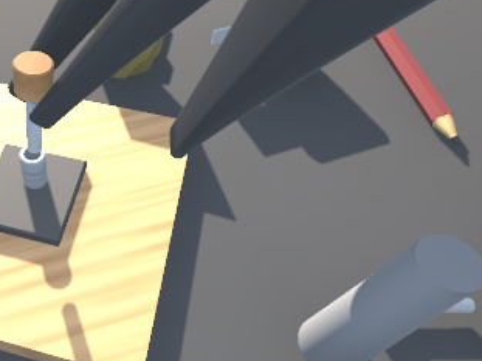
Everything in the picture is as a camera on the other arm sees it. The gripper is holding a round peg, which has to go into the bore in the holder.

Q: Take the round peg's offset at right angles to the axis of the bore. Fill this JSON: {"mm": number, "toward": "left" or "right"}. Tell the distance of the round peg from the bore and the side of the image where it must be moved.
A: {"mm": 0.9, "toward": "left"}

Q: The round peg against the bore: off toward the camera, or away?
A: toward the camera

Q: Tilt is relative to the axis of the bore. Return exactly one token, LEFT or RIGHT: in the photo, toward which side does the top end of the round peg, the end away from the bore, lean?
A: RIGHT
